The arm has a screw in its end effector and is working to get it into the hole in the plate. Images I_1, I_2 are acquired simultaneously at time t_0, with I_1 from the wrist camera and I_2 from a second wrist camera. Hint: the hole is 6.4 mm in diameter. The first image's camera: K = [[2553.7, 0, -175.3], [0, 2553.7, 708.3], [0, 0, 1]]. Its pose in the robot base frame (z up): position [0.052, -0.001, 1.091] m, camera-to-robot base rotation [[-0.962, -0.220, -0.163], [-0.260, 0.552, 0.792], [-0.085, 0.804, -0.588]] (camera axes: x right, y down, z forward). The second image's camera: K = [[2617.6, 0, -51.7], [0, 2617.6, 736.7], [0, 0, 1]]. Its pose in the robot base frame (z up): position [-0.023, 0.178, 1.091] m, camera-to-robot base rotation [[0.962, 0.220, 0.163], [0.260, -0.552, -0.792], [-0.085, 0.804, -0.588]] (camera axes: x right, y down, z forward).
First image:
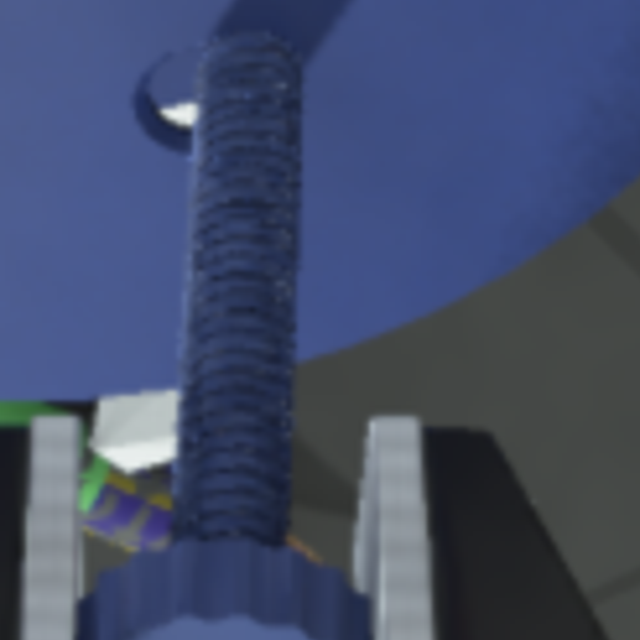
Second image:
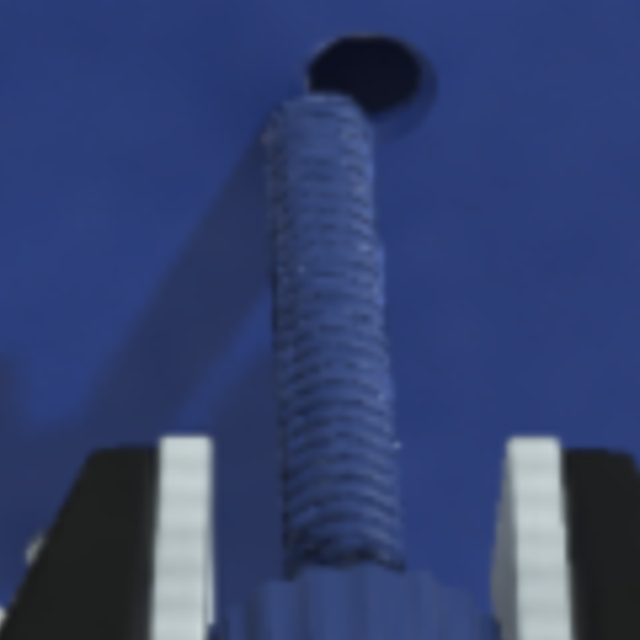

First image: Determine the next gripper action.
Swing the screw's back end 2° right, pivoting on its tip. Shift the screw 3 mm left and 2 mm to the far side. Then slide it straight in.
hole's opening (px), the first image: (204, 101)
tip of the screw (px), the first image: (250, 67)
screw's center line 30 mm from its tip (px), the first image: (231, 483)
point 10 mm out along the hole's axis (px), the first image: (204, 222)
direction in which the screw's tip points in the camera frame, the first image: [0.12, -0.82, 0.55]
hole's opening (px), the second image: (363, 90)
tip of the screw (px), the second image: (317, 131)
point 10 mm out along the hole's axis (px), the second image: (364, 215)
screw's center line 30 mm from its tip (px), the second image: (342, 525)
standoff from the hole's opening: 0 mm
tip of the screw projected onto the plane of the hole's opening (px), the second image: (317, 128)
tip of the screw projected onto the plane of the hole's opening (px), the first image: (250, 64)
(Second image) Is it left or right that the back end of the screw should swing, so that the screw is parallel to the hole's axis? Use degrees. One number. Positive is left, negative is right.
2
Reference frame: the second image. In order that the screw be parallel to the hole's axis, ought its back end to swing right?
no
